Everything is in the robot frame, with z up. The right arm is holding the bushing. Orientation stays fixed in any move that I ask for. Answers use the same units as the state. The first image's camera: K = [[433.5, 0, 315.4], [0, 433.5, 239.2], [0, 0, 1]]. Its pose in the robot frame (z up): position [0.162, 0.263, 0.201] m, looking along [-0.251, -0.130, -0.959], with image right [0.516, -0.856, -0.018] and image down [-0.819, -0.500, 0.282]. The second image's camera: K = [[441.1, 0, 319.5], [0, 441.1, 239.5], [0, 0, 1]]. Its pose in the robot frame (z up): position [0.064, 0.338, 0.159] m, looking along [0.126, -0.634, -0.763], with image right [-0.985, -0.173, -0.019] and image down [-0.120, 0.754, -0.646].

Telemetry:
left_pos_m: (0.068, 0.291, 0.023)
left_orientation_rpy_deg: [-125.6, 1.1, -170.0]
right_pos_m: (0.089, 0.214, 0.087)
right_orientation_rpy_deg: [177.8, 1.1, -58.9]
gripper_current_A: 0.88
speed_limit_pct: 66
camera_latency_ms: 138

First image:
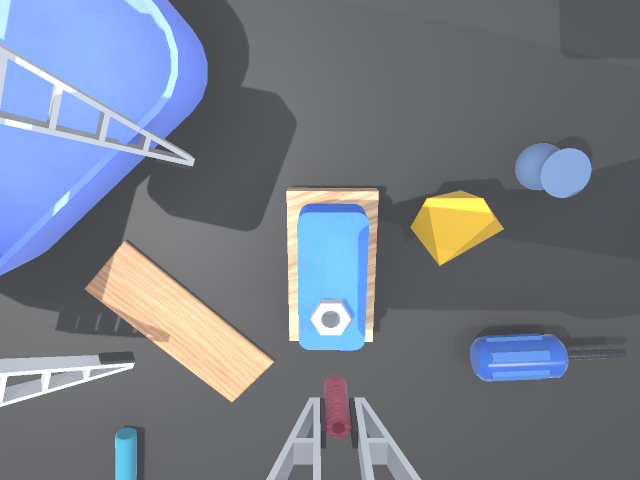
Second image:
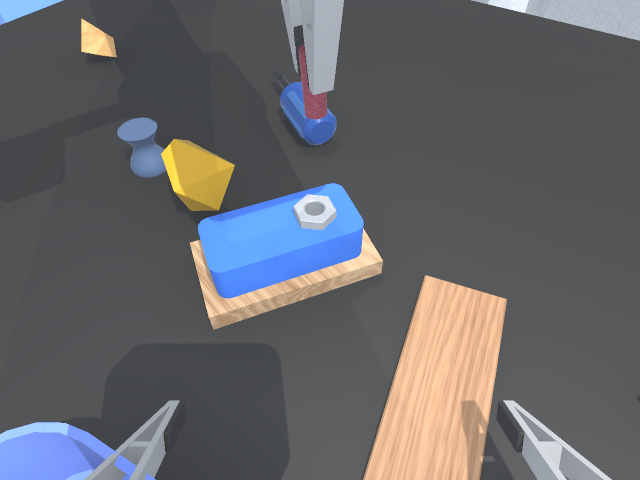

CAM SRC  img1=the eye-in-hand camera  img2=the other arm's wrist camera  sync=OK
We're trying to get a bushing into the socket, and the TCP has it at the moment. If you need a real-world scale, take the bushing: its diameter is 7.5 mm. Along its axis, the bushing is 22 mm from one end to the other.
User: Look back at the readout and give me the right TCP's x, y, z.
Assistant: (0.089, 0.214, 0.087)
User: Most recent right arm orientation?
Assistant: [177.8, 1.1, -58.9]
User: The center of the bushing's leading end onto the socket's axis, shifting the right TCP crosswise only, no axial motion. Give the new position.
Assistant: (0.090, 0.216, 0.087)
